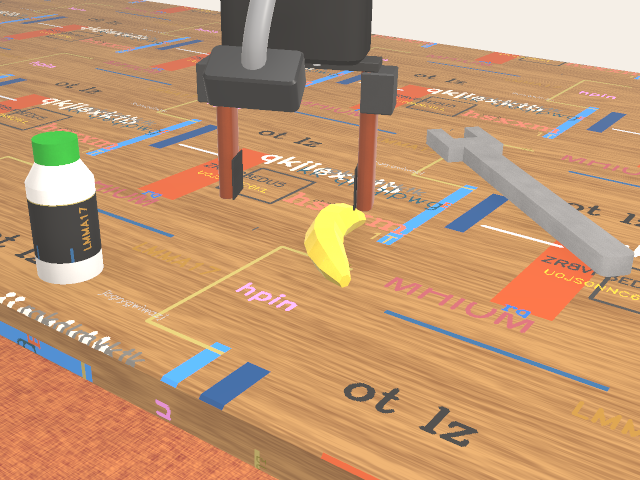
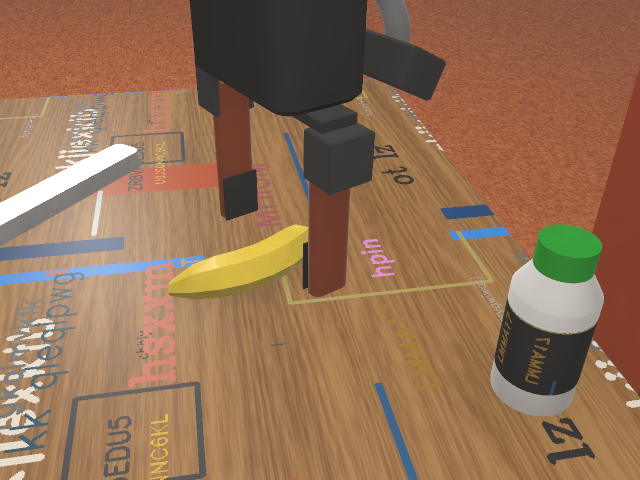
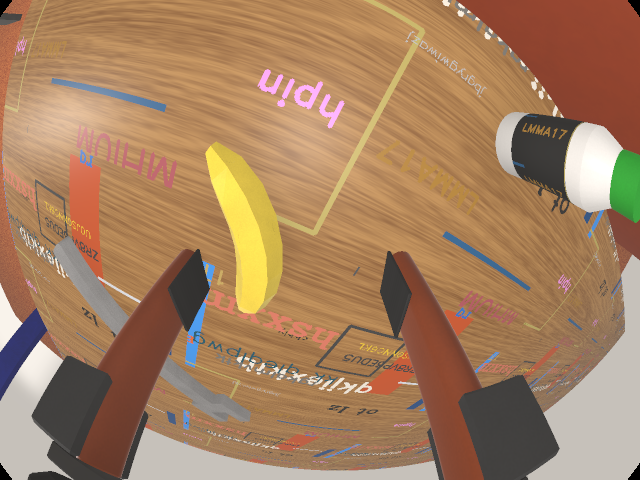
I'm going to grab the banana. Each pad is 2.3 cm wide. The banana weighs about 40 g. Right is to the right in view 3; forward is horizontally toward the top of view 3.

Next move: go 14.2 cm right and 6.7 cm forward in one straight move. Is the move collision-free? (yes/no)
no
